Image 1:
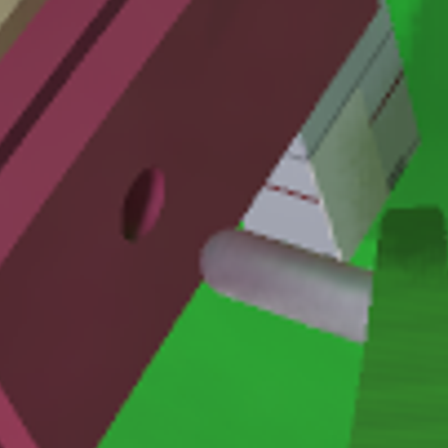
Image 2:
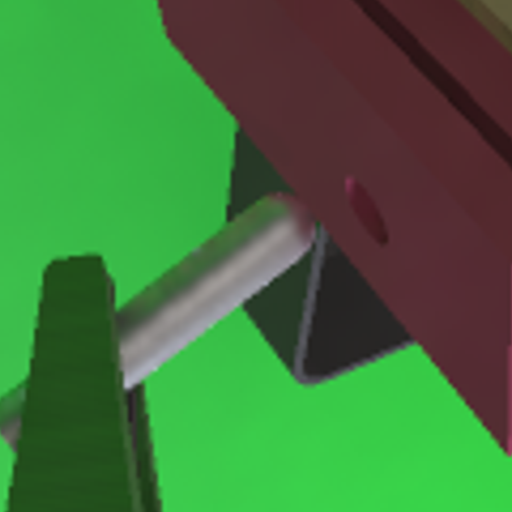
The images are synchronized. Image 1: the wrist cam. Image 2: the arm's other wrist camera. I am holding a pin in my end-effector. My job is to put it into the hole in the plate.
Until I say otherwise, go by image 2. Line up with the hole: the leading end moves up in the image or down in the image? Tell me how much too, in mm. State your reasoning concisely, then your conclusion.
Leading end at (307, 207), hole at (366, 211)
Gap along the axis ≈ 5.3 mm
Pushed straight in, it lands at (361, 177)
Its miss has a component of 32.7 px up in the image
Scale that way ≈ 11.97 px/mm
Offset = 32.7 / 11.97 = 2.7 mm
Answer: 2.7 mm down
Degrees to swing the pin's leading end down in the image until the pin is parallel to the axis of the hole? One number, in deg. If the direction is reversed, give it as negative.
8
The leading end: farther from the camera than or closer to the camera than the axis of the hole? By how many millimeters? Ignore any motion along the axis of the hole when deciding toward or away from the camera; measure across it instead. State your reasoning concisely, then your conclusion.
Image 2: leading end at (307, 207), hole at (366, 211)
Image 1: leading end at (208, 253), hole at (143, 204)
Let g be the gap along the axis, d the offset away from image 2's camera, and s the offset downward in image 2
s ≈ -2.7 mm
In image 2 it looks 4.0 mm out along the axis: 0.96 g + 0.28 d = 4.0
In image 1 it looks 2.0 mm across the axis (down is positive): -0.89 d + 0.47 s = 2.0
Solving: g = 5.2 mm, d = -3.7 mm
Answer: 3.7 mm closer
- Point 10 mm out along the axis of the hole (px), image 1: (245, 241)
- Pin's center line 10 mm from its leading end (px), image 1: (303, 285)
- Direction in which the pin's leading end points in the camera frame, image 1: [-0.85, -0.26, 0.46]
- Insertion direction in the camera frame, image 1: [-0.90, -0.31, 0.31]
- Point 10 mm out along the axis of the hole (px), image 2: (266, 268)
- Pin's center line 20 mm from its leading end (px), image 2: (113, 356)
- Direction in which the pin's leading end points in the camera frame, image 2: [0.79, -0.61, 0.03]
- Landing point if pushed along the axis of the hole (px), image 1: (156, 234)
